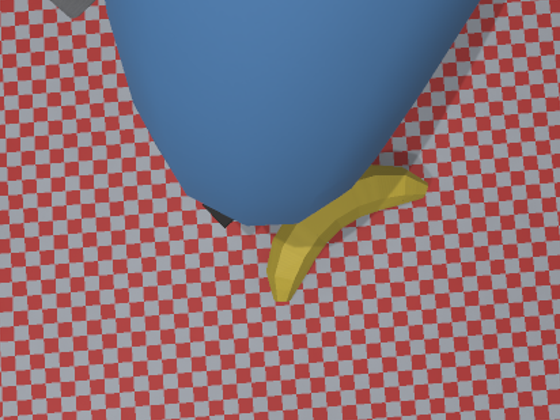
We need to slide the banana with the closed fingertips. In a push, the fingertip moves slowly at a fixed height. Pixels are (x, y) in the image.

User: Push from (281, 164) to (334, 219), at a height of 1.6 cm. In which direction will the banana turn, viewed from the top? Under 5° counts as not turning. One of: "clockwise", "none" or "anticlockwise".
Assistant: none
